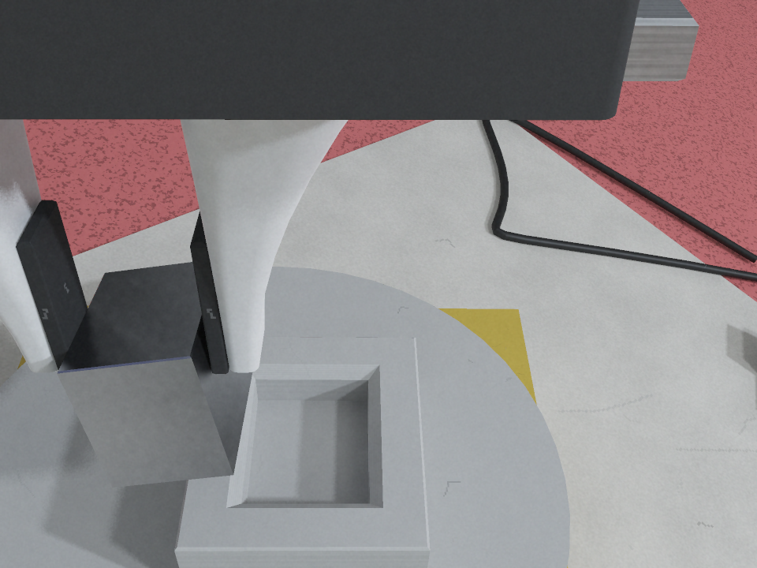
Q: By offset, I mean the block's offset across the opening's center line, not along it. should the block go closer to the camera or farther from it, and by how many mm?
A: farther from the camera, 4.6 mm
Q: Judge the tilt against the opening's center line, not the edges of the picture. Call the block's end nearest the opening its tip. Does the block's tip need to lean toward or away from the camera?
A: It needs to lean away from the camera.
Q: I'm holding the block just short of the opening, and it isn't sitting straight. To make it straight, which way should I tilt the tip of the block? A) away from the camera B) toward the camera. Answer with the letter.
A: A
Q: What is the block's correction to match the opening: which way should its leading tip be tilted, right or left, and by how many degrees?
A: Left, 8 degrees
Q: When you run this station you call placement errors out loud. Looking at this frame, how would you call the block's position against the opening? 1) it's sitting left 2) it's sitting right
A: 1
